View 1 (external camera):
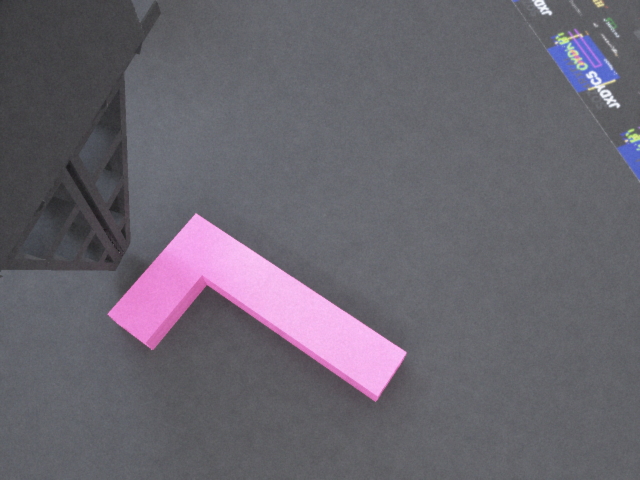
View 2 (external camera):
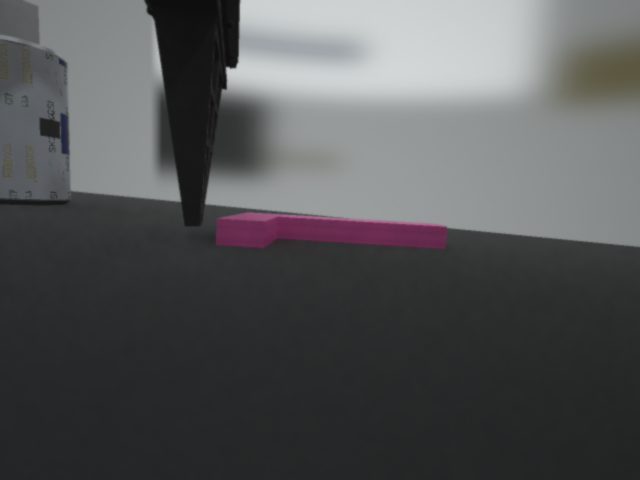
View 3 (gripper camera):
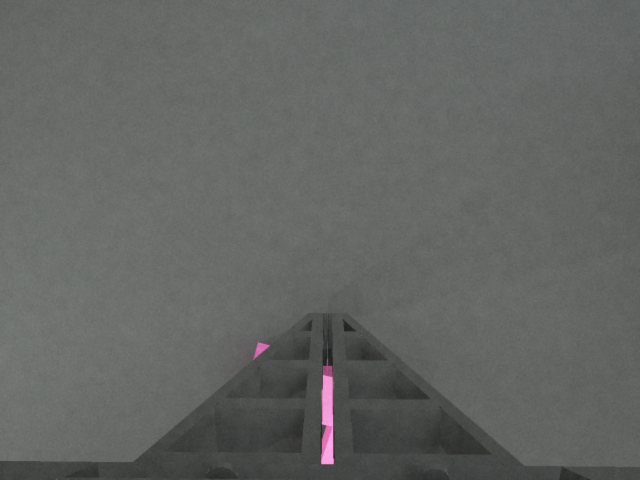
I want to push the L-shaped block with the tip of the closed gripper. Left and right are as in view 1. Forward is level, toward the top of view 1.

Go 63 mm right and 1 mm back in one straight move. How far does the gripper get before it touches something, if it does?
About 13 mm
